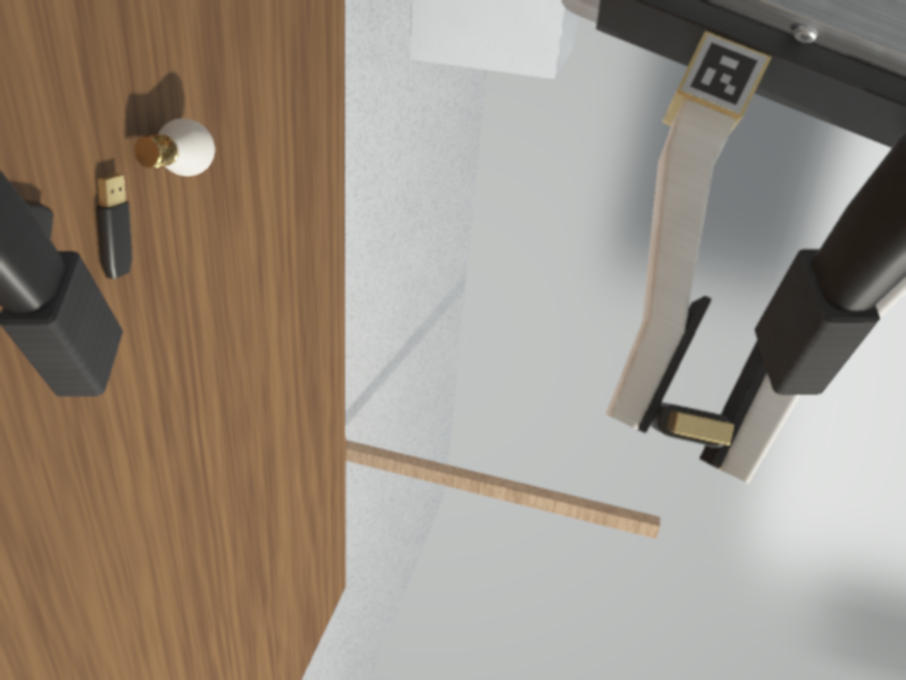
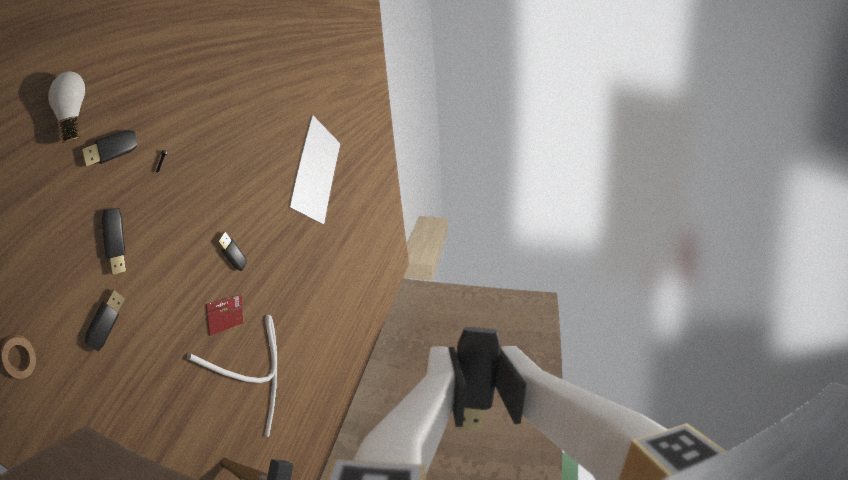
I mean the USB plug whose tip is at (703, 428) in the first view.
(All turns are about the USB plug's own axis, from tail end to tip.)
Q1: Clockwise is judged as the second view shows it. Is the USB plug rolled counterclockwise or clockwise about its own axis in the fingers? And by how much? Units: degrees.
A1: clockwise, 13.8°
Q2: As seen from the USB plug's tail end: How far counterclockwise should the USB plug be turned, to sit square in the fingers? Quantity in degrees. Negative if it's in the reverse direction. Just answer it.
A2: +13.8
